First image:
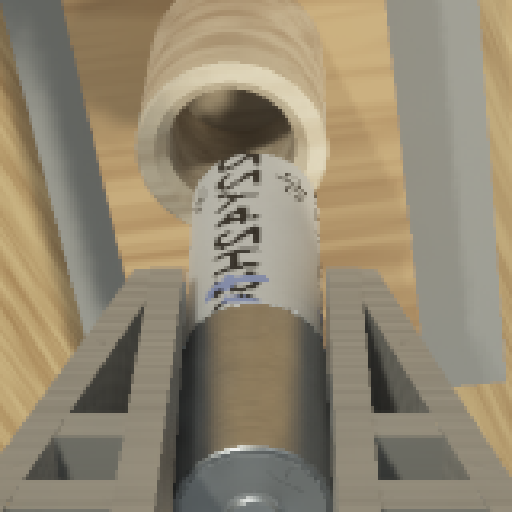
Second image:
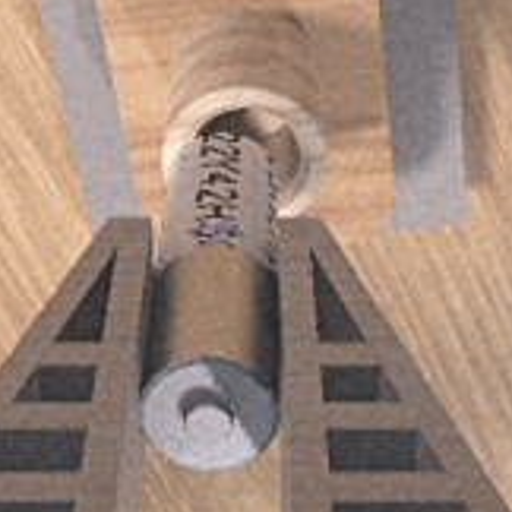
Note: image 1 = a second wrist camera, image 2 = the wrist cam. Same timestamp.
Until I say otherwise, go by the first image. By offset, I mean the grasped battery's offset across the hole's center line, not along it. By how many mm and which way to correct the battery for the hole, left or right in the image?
3.1 mm left
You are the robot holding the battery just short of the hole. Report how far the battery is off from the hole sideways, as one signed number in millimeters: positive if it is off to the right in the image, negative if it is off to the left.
+3.1 mm
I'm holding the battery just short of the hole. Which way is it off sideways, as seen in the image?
Right.
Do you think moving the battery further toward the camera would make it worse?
No
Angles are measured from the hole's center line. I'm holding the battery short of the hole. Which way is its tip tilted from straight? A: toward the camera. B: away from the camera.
A
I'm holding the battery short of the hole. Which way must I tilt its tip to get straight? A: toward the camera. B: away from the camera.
B
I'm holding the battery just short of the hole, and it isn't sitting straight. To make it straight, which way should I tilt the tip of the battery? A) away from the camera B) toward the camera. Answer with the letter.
A
